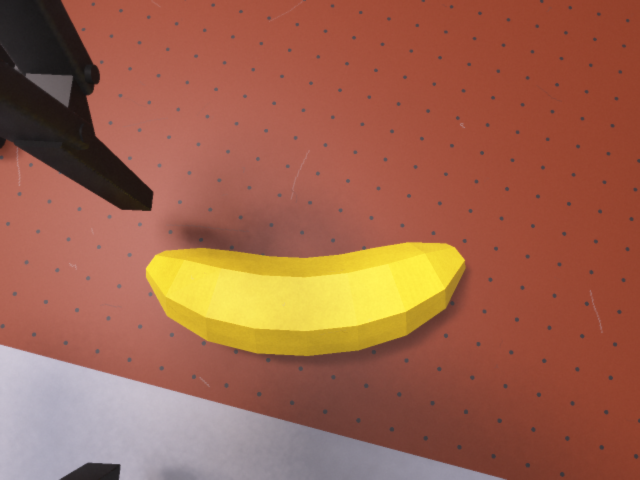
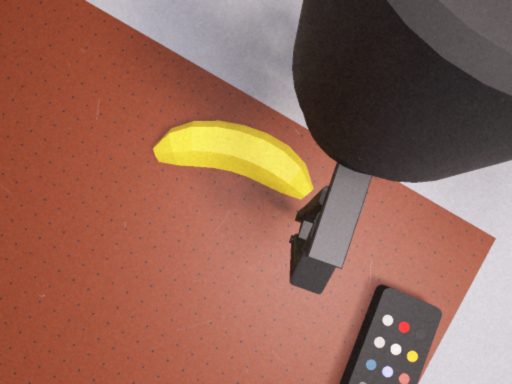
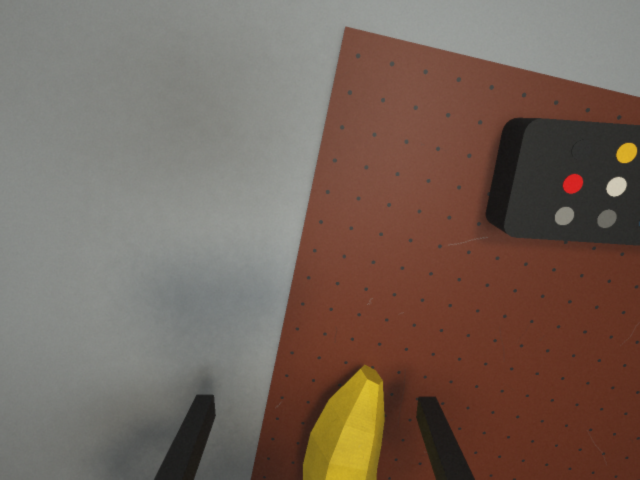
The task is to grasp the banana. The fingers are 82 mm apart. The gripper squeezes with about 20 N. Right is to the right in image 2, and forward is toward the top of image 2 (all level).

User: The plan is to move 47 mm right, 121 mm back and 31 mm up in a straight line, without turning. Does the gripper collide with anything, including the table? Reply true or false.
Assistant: false
